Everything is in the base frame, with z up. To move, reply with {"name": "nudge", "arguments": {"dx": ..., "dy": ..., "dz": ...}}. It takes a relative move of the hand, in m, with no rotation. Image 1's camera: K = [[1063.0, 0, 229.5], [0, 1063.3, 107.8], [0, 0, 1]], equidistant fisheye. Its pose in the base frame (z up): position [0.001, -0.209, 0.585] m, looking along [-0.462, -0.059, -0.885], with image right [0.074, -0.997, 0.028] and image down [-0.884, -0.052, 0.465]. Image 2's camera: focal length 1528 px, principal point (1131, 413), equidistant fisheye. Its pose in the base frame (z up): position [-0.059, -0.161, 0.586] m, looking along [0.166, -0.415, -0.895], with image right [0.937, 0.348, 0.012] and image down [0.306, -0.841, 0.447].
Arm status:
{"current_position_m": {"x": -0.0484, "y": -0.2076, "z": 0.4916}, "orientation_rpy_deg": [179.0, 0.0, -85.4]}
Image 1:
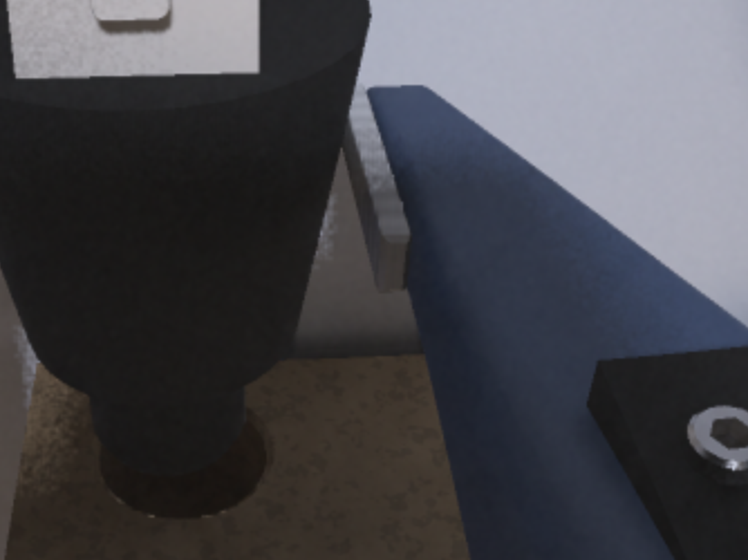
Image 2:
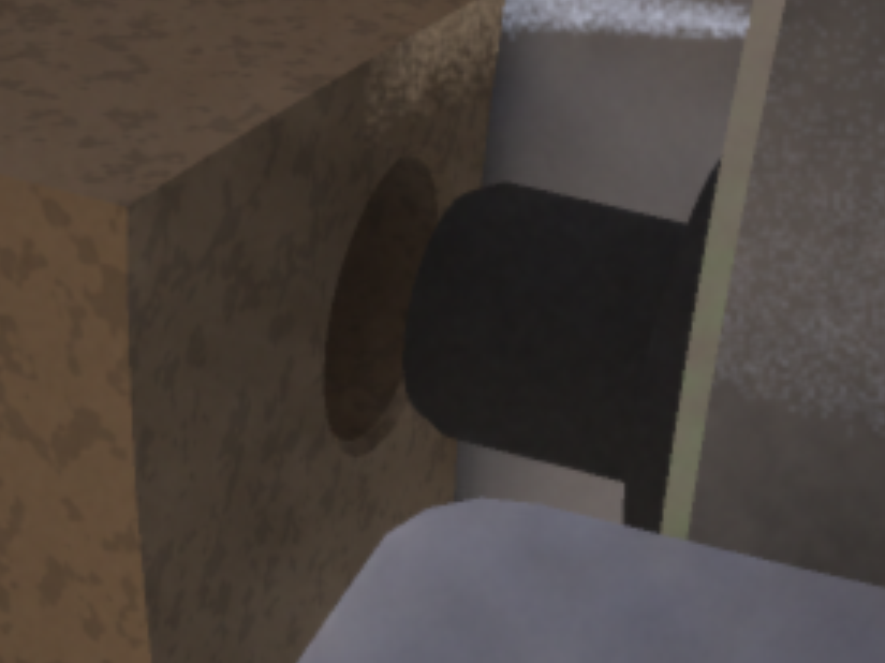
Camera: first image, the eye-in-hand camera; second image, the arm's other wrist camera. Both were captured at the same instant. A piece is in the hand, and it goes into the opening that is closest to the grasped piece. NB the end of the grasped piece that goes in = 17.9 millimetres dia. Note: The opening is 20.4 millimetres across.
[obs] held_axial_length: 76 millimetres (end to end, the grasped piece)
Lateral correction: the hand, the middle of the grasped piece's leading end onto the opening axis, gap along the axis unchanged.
{"name": "nudge", "arguments": {"dx": 0.0001, "dy": -0.0013, "dz": -0.0005}}
